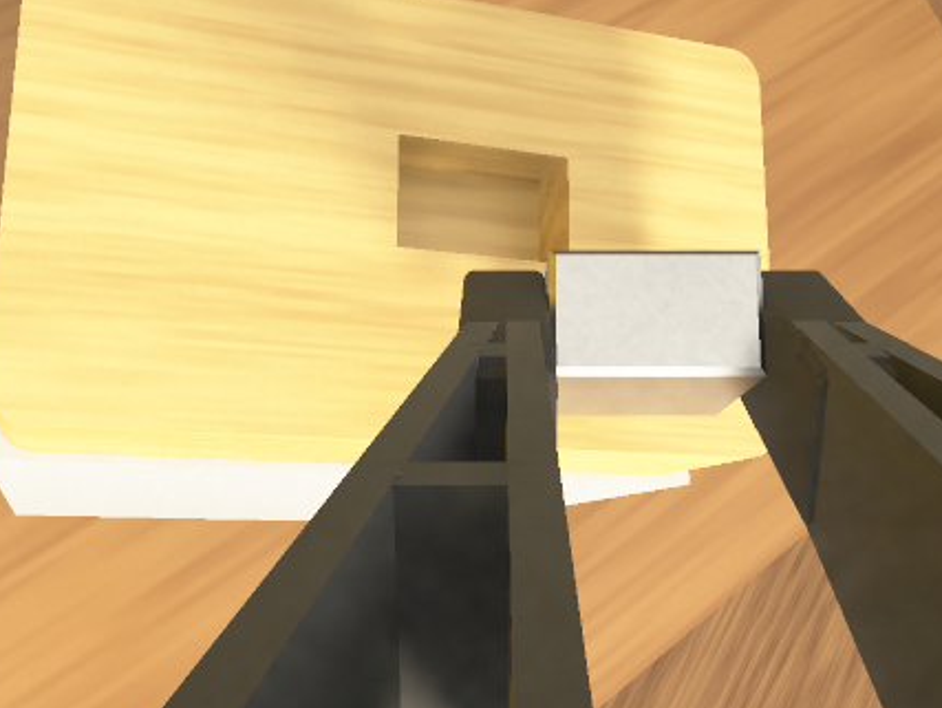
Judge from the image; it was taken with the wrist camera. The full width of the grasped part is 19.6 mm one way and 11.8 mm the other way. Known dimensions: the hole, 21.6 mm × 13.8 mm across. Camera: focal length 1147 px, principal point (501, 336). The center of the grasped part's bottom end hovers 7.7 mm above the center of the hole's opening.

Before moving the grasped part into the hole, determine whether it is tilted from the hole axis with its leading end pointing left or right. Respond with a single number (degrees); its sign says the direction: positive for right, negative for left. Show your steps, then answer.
Leading end at (626, 364)
20 mm back along its center line: (648, 325)
If it were straight, that would be at (719, 327)
The difference has a component of 64.4 px left
At about 9.17 px/mm, that's 64.4 / 9.17 = 7.0 mm
Its rear end leans asin(7.0 / 20) = 20° that way, so its leading end points right
=> 20
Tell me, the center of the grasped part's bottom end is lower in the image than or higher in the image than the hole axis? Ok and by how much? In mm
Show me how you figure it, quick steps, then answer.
Leading end at (626, 364), hole at (485, 200)
Gap along the axis ≈ 7.7 mm
Pushed straight in, it lands at (597, 376)
Its miss has a component of 165.0 px down in the image
Scale that way ≈ 8.13 px/mm
Offset = 165.0 / 8.13 = 20.3 mm
=> lower, 20.3 mm
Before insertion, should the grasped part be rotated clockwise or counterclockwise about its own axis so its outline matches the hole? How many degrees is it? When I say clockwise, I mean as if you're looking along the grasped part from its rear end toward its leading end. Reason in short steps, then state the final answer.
Across its leading end, its midline runs from (545, 364) to (707, 364)
Matched to the hole, that would run from (545, 364) to (707, 364)
So it's rolled about 0°
=> 0°
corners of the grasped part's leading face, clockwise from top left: (545, 319), (706, 319), (709, 410), (545, 410)
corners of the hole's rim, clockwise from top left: (398, 133), (568, 157), (569, 265), (396, 246)
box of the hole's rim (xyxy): [396, 133, 569, 265]
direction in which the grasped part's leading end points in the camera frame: [0.00, 0.21, 0.98]
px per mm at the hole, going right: 8.0
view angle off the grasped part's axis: 13°
